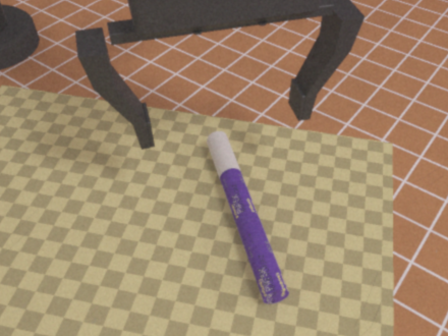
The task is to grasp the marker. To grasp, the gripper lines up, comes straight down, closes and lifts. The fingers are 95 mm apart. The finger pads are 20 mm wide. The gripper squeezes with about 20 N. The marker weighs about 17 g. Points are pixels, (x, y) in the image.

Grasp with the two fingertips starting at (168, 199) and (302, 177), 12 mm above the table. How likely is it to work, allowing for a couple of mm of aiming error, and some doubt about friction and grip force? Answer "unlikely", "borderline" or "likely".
borderline
